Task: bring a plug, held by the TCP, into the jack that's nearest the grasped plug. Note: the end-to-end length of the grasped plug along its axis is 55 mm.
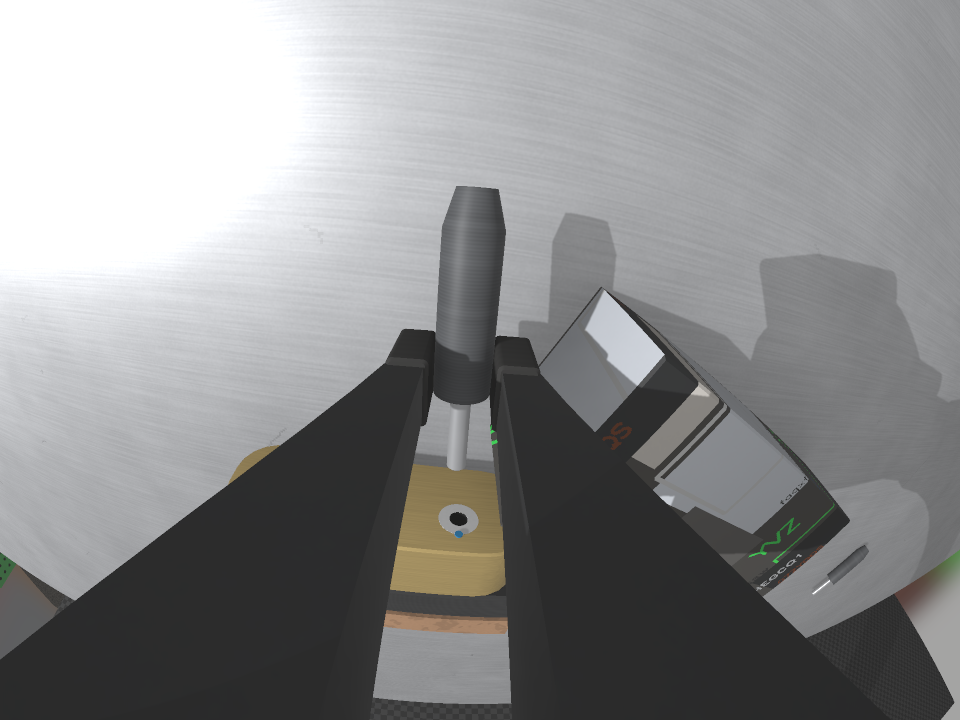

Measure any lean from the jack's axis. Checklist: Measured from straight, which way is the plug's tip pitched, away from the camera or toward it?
The tip is pitched 5° toward the camera.

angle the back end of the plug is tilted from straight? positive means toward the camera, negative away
-5°

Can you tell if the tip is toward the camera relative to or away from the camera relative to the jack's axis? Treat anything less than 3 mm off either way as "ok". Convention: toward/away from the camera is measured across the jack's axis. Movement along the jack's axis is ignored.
toward

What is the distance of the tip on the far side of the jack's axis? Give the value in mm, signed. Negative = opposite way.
-4

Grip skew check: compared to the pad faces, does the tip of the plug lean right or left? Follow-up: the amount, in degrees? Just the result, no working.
0 degrees

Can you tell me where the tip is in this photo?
(456,466)

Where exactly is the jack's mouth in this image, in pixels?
(458,519)

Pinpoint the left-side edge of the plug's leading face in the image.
(449,466)

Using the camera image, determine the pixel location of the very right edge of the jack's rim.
(467,520)

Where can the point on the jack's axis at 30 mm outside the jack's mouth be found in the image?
(477,425)

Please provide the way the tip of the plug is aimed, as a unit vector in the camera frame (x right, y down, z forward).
[-0.08, 0.92, 0.38]

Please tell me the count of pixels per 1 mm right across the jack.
4.0

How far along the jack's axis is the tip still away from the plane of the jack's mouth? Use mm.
21 mm

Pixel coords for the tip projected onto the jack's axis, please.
(471,456)

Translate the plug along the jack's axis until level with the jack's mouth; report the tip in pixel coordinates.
(444,529)
